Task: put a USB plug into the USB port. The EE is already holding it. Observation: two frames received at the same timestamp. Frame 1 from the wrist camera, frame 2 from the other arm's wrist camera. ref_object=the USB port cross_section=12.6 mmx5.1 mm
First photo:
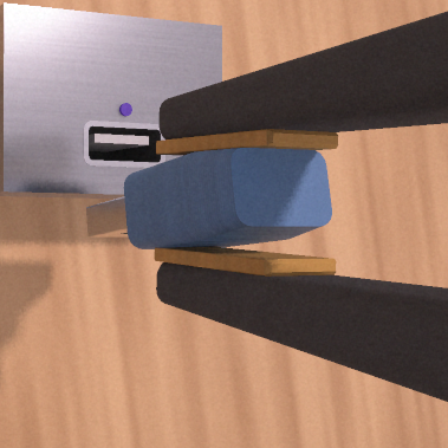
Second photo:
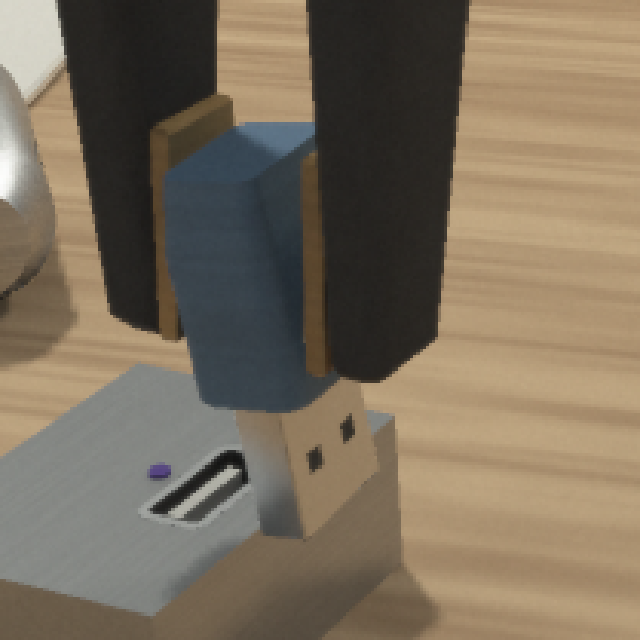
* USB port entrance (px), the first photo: (125, 144)
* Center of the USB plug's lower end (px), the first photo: (122, 222)
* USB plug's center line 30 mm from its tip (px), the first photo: (275, 188)
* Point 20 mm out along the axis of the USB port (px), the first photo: (221, 127)
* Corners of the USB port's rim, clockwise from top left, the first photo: (88, 125), (160, 129), (160, 162), (88, 159)
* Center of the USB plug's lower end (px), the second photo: (321, 503)
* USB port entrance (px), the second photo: (212, 485)
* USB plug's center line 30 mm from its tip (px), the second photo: (245, 163)
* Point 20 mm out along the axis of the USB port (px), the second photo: (192, 268)
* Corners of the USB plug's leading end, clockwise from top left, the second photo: (261, 536), (334, 466), (380, 470), (308, 541)
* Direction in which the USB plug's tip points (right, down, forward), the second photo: [0.16, 0.88, 0.45]
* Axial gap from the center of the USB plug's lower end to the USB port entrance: 2 mm
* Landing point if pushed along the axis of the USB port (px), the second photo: (323, 521)
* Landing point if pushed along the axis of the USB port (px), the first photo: (116, 222)
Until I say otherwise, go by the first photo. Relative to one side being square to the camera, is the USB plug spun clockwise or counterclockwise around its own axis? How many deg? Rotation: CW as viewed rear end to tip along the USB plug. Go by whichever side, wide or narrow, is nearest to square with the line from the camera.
Clockwise, 11°
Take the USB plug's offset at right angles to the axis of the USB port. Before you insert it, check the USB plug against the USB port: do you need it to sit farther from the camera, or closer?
Farther
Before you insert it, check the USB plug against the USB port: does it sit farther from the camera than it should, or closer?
Closer
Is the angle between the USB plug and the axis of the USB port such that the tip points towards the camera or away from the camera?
Away
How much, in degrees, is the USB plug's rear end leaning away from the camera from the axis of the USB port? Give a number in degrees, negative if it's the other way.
-2
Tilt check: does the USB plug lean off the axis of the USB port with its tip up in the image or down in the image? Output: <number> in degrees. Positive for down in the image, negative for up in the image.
7
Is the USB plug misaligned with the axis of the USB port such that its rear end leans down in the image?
No
